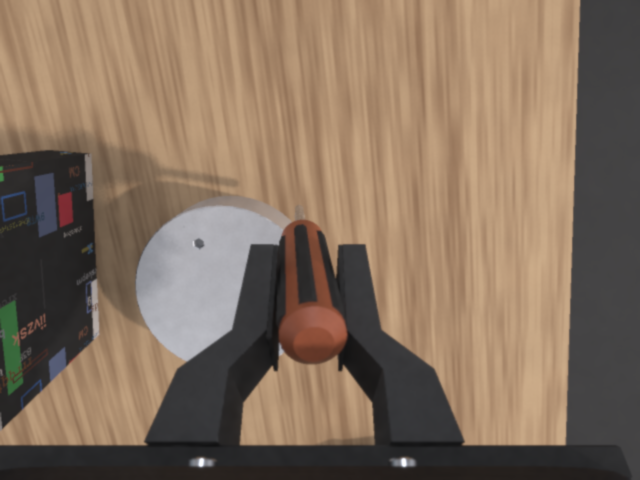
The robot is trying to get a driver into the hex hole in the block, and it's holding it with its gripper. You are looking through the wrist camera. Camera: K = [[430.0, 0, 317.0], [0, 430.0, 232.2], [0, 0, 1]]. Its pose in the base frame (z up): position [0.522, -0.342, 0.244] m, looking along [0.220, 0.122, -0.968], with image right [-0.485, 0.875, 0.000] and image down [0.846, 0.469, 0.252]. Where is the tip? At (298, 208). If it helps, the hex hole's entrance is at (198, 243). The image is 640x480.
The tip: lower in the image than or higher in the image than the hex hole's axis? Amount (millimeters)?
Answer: Higher, 15 mm
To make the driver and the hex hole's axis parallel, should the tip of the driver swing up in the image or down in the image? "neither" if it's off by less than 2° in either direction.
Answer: Down
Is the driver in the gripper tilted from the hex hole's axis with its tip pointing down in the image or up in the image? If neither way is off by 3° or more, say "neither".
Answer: Up
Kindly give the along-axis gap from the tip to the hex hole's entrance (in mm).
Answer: 0 mm
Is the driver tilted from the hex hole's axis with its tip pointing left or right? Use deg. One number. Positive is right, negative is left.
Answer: -4
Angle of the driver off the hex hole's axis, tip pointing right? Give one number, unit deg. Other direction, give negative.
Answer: -4
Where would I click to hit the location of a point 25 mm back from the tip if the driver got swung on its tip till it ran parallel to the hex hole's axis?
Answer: (296, 222)
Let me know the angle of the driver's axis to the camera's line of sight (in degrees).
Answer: 17°
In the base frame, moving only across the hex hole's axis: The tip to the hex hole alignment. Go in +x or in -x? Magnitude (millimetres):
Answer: +x, 34 mm
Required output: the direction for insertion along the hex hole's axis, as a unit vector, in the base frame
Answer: [0.00, 0.00, -1.00]
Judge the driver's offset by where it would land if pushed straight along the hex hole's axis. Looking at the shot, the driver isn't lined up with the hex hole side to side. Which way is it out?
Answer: Right
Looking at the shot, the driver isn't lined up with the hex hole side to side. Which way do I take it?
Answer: Left
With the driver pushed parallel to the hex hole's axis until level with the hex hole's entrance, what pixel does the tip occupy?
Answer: (298, 208)
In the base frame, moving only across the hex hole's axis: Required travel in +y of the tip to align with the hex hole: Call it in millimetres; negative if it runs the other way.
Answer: -30
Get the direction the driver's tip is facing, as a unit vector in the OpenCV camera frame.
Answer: [-0.07, -0.34, 0.94]
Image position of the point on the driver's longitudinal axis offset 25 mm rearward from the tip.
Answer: (301, 228)
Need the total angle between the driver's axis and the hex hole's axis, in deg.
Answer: 7°
